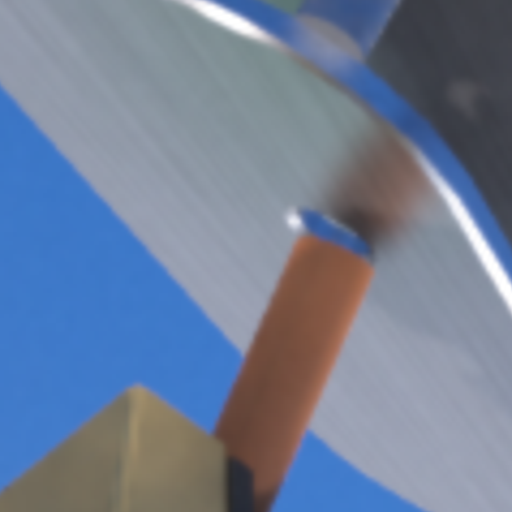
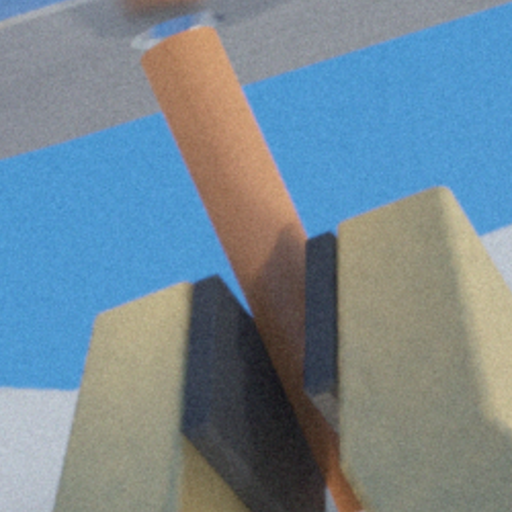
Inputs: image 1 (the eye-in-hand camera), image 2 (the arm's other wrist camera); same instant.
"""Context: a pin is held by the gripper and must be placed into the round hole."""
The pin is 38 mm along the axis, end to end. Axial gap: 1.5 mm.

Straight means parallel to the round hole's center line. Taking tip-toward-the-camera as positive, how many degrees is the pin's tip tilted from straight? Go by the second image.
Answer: -4 degrees
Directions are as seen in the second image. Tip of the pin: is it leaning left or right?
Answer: Left.
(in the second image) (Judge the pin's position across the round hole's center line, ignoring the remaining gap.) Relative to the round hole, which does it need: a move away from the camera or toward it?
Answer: away
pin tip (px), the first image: x=335, y=257
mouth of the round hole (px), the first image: x=330, y=237
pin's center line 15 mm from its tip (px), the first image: x=253, y=443
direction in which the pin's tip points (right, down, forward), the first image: [0.39, -0.91, 0.11]
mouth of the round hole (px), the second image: x=177, y=30
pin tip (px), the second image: x=177, y=46
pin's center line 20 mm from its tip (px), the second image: x=284, y=286
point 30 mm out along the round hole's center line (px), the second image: x=304, y=402
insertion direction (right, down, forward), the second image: [-0.32, -0.95, 0.03]
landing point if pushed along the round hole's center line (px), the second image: x=171, y=27
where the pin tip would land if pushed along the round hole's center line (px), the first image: x=345, y=239
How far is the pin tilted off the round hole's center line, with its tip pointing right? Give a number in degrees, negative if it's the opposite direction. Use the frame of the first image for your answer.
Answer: -6
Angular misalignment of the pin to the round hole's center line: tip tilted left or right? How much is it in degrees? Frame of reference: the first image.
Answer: left, 6 degrees
